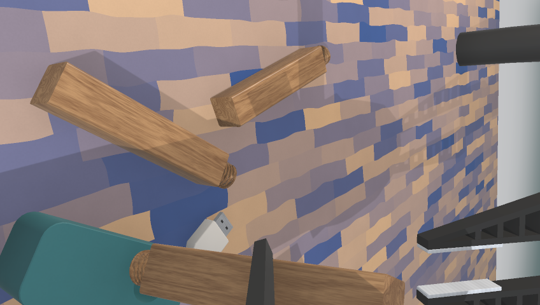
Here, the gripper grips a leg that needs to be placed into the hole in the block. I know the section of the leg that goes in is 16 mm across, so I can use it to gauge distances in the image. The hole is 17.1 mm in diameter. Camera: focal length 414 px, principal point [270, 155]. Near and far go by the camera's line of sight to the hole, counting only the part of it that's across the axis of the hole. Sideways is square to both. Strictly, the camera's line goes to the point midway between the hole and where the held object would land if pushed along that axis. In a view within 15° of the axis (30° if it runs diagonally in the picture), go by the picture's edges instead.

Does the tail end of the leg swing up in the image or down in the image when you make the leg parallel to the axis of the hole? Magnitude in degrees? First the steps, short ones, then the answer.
Tip at [143, 267]
50 mm back along its center line: [230, 282]
If it were straight, that would be at [220, 299]
The difference has a component of 19.4 px up in the image
At about 2.87 px/mm, that's 19.4 / 2.87 = 6.8 mm
Its tail end leans asin(6.8 / 50) = 8° that way, so its tip points down in the image
Answer: down, 8°
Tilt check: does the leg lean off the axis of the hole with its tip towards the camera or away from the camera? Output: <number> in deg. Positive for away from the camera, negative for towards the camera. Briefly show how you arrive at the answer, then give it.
If it were straight, the leg would be seen about 37° from end-on
It's seen about 40° from end-on
Its tail end leans 40 - 37 = 3° away from the camera, so its tip points towards the camera
Answer: -3
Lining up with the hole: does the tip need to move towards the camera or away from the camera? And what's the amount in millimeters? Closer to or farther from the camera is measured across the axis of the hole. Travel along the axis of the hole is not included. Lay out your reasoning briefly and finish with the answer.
Tip at [143, 267], hole at [150, 283]
Gap along the axis ≈ 3.8 mm
Pushed straight in, it lands at [138, 265]
Its miss has a component of 18.6 px towards the camera
Scale that way ≈ 1.78 px/mm
Offset = 18.6 / 1.78 = 10.4 mm
Answer: away, 10.4 mm
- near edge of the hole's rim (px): [136, 278]
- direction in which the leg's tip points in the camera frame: [-0.82, 0.04, 0.57]
